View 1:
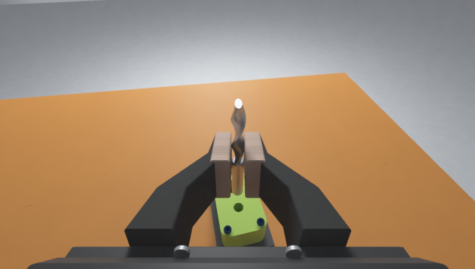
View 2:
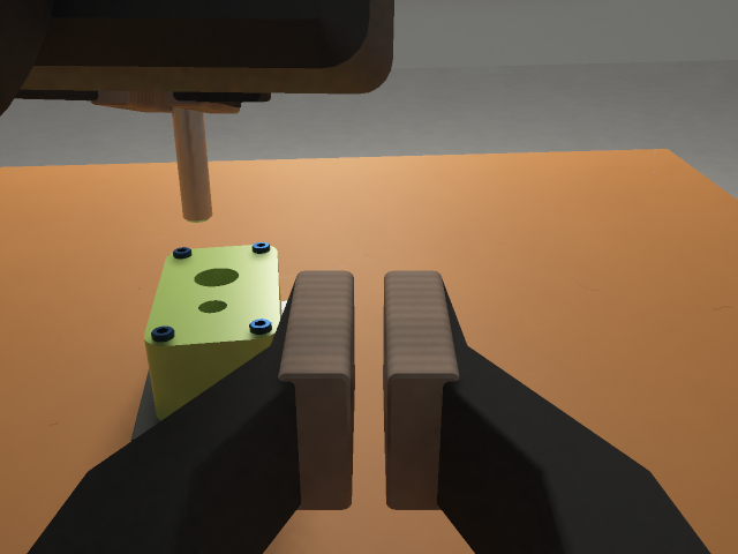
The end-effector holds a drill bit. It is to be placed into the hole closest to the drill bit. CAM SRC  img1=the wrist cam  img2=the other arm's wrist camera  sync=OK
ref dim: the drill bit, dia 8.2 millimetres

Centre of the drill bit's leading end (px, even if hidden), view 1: (237, 191)
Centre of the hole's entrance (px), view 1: (238, 207)
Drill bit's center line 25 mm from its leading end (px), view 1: (237, 171)
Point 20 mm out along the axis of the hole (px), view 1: (238, 194)
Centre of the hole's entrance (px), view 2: (212, 306)
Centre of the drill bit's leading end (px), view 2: (198, 218)
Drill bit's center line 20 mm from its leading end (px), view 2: (191, 148)
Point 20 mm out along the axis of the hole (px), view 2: (205, 244)
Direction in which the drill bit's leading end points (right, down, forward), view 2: [0.00, 0.91, 0.42]
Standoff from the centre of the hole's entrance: 28.9 mm
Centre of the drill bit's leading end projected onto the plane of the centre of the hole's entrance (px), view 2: (208, 310)
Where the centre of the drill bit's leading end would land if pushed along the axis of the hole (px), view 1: (237, 209)
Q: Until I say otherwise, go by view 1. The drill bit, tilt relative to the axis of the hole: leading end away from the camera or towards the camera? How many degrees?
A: 0°
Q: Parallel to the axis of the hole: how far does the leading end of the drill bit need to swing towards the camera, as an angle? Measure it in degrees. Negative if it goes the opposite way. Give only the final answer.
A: 0
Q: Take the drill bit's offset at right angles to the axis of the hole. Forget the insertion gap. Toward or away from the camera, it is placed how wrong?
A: Too much toward the camera
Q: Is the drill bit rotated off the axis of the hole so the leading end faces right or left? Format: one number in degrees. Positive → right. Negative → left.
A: -1
